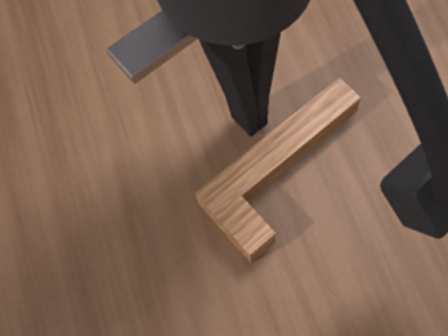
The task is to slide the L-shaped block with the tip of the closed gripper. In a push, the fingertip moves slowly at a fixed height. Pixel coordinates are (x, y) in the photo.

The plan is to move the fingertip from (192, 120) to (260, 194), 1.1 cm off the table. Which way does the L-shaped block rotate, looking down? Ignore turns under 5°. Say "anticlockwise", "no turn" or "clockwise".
anticlockwise
